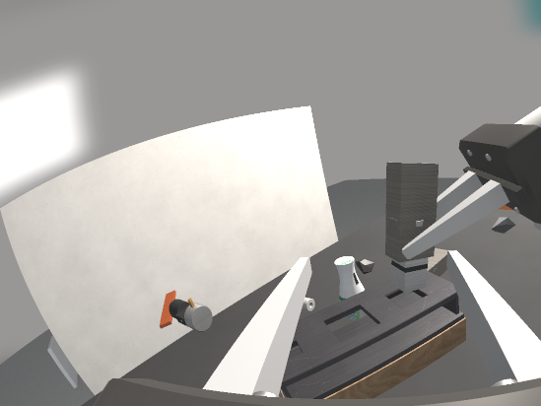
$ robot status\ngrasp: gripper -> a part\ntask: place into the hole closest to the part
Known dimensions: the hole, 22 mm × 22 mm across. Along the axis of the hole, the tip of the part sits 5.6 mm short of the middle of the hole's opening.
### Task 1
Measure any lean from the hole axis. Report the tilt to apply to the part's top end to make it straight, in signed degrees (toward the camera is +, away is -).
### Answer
+6°
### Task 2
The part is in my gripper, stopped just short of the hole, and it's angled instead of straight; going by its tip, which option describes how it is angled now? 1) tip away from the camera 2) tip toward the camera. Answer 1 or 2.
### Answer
2
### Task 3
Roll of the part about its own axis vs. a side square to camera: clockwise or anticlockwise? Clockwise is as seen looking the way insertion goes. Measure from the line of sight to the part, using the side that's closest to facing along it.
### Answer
anticlockwise
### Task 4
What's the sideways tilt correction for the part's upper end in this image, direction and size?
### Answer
Left, 10°
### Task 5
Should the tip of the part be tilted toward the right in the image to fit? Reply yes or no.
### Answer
yes
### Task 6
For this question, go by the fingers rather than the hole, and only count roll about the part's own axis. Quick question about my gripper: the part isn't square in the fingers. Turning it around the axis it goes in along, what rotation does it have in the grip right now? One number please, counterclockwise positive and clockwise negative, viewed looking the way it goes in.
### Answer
24°
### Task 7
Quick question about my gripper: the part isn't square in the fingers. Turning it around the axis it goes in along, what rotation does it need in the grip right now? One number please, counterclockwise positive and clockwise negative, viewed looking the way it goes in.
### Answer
-24°
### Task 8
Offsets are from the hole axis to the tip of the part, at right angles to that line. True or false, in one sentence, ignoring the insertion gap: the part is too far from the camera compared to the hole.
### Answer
True, it is too far from the camera.
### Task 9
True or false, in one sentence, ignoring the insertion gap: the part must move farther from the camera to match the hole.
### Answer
False, it must not move farther from the camera.
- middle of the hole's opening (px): [405, 295]
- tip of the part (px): [408, 285]
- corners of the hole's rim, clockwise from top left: [386, 295], [408, 284], [426, 294], [402, 307]
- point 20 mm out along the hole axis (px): [402, 272]
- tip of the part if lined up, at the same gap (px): [404, 289]
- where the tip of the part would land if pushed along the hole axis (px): [409, 291]
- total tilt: 11°
